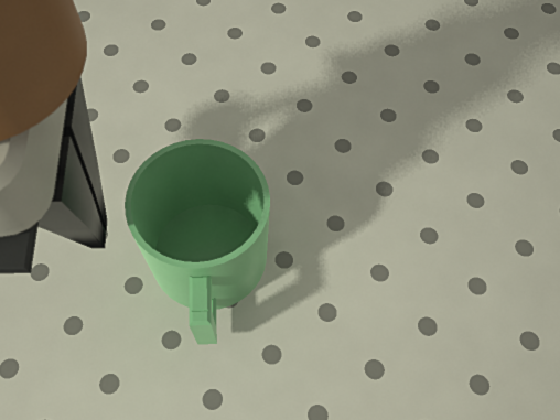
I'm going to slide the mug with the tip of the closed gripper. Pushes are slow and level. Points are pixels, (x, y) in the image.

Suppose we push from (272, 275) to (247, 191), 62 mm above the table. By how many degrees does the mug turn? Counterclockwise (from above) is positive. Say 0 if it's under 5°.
37

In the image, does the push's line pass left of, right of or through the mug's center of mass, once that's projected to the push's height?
Right of it

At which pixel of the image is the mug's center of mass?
(204, 243)

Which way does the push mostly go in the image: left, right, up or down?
up
